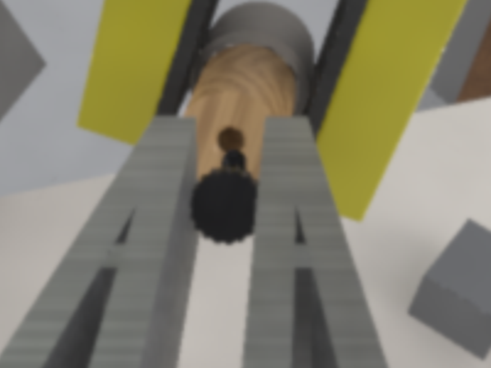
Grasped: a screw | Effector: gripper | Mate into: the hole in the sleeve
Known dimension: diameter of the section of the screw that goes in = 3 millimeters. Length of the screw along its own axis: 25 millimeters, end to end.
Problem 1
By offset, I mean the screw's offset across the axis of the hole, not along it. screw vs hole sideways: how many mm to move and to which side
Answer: 1.2 mm, left

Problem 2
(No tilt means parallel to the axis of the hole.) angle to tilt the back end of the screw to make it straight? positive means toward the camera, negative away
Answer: -17°

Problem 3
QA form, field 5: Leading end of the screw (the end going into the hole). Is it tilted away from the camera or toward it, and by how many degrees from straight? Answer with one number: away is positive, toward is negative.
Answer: 17°
